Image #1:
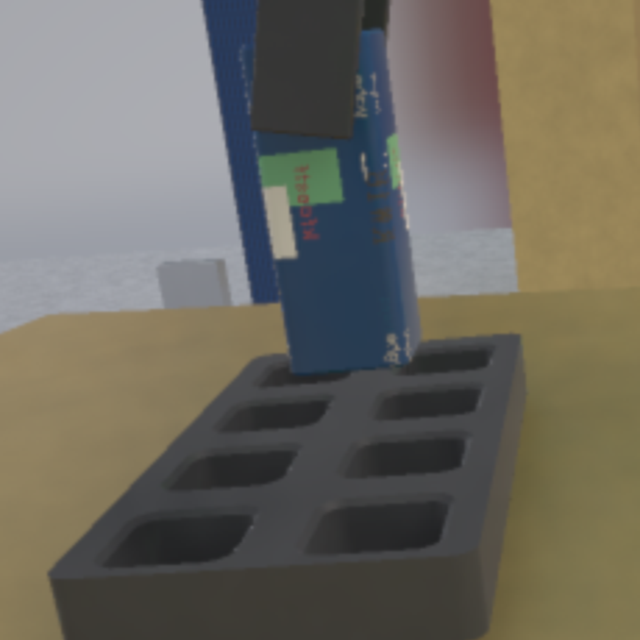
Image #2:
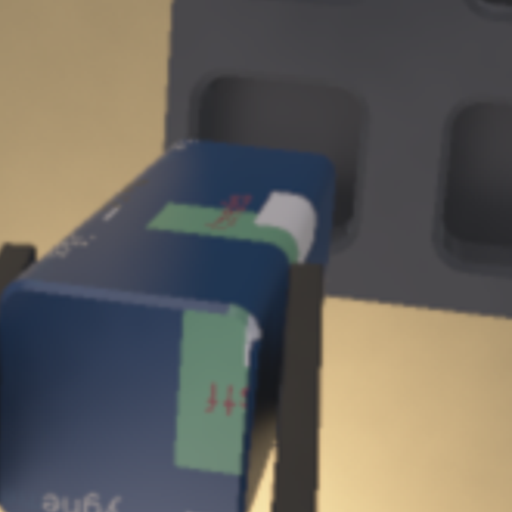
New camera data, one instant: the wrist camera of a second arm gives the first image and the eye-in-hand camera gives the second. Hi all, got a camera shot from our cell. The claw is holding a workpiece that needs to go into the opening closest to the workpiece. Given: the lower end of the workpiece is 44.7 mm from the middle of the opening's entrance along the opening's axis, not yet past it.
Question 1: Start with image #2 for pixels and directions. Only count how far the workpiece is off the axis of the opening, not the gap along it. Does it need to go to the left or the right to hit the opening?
left
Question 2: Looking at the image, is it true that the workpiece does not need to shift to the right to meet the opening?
Yes
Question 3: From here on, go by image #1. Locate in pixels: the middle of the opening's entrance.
(377, 522)
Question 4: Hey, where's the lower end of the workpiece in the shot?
(359, 356)
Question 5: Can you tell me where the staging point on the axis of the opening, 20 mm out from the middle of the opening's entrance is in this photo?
(367, 451)
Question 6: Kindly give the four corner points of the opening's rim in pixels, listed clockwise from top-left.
(325, 501), (450, 493), (435, 545), (297, 553)
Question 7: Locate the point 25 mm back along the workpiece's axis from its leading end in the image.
(345, 259)
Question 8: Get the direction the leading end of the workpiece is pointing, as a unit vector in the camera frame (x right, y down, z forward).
[0.12, 0.94, 0.32]
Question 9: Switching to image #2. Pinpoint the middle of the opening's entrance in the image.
(274, 163)
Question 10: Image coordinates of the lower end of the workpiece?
(247, 226)
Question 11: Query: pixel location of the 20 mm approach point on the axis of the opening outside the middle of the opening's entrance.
(258, 186)
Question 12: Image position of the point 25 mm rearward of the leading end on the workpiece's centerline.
(218, 271)
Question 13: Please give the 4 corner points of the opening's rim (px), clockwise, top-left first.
(199, 74), (363, 91), (349, 251), (189, 232)
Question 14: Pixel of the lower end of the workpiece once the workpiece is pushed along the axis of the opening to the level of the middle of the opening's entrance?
(286, 168)
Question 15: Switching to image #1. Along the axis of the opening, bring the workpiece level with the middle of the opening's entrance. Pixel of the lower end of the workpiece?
(382, 518)
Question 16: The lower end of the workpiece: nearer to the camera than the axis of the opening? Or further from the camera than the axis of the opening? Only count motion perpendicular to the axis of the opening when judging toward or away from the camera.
further
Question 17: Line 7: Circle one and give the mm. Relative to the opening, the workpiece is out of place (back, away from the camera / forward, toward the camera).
Back, away from the camera, 2.3 mm
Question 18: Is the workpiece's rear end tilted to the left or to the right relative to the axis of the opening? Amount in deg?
0°
